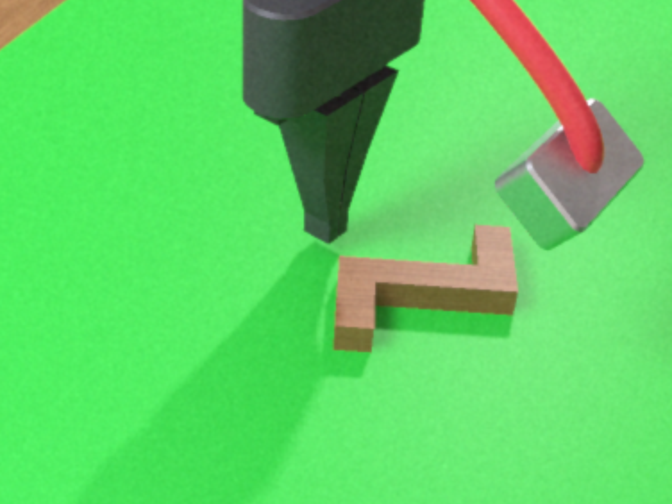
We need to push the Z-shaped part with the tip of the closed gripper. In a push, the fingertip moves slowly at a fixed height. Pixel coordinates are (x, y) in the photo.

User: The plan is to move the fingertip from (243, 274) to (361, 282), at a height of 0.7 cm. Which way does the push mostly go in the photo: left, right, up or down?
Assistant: right

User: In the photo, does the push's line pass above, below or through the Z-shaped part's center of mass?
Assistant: Through it

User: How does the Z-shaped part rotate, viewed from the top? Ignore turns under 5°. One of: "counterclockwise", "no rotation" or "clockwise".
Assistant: no rotation
